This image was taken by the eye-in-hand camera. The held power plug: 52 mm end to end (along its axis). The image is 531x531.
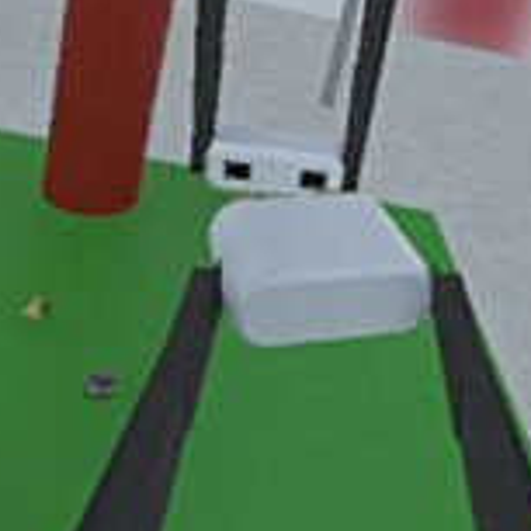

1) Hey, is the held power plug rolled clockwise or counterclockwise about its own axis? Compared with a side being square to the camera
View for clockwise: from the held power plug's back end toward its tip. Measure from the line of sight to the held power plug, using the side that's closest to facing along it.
clockwise

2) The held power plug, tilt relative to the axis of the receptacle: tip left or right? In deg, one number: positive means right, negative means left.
-16

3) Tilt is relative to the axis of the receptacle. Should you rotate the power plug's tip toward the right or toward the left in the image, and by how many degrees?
Toward the right, 16°

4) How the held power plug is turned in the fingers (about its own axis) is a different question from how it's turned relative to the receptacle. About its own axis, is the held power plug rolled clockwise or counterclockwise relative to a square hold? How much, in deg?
3 degrees clockwise

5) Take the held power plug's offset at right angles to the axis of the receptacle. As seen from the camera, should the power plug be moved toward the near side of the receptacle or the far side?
far

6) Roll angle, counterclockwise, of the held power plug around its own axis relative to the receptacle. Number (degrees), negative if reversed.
4

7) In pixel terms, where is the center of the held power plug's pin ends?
[283, 197]

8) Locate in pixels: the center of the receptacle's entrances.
[275, 175]

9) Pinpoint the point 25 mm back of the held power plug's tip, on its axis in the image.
[306, 243]

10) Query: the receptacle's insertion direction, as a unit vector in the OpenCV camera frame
[0.04, -0.32, 0.94]

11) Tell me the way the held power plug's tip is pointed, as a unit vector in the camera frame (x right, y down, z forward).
[-0.24, -0.34, 0.91]

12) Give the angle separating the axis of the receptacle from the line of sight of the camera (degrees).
23

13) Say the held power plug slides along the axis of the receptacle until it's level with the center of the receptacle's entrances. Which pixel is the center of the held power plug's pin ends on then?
[289, 167]

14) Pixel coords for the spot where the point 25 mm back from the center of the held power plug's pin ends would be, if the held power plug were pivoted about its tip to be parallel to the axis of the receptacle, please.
[276, 242]
